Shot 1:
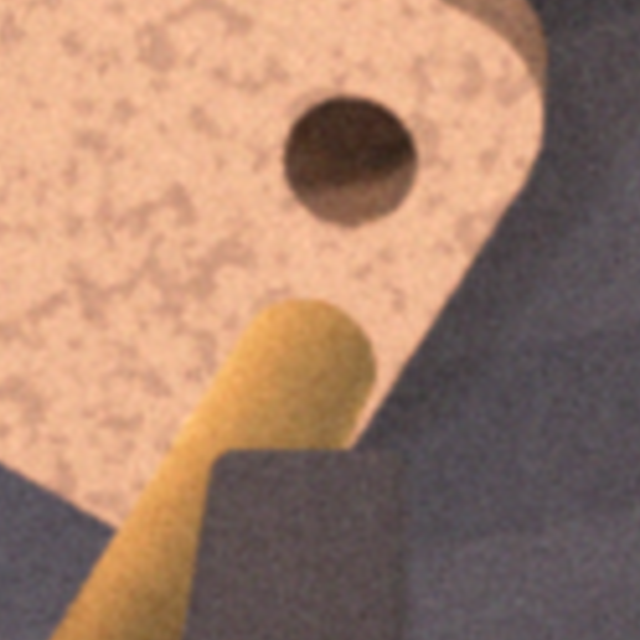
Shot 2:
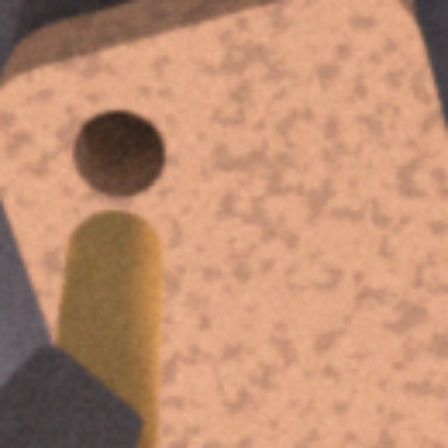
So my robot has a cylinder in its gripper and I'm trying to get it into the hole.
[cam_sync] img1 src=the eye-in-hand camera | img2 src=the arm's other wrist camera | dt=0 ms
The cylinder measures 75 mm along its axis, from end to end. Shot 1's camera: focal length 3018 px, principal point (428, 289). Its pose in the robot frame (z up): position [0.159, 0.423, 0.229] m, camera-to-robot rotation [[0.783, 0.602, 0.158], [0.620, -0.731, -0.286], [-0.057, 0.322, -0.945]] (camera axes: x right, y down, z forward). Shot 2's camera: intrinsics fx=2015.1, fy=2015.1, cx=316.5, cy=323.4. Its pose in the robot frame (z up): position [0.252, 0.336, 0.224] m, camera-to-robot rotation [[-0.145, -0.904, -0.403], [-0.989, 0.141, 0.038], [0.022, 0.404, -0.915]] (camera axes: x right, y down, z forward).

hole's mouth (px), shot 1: (350, 161)
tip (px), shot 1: (306, 366)
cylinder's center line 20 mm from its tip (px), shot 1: (246, 476)
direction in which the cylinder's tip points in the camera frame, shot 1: [0.13, -0.29, 0.95]
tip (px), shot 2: (115, 254)
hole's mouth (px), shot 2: (119, 154)
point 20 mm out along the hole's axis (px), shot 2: (105, 220)
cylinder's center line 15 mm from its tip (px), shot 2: (108, 332)
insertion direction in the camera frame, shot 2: [-0.02, -0.40, 0.91]
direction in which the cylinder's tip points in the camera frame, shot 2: [-0.05, -0.47, 0.88]
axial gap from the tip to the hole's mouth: 34.8 mm
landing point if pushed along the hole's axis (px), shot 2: (138, 133)
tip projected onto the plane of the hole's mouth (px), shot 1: (351, 202)

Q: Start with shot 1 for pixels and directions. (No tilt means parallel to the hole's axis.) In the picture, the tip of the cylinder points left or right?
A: right

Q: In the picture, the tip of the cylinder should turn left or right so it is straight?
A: left

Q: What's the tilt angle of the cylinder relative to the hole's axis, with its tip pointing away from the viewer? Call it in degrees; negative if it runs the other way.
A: 0.9

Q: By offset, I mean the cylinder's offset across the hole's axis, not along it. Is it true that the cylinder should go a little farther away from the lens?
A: No

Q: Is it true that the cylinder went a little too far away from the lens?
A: Yes

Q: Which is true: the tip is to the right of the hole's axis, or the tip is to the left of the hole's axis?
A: right

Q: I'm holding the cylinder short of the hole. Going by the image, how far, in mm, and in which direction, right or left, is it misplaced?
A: 0.9 mm, right
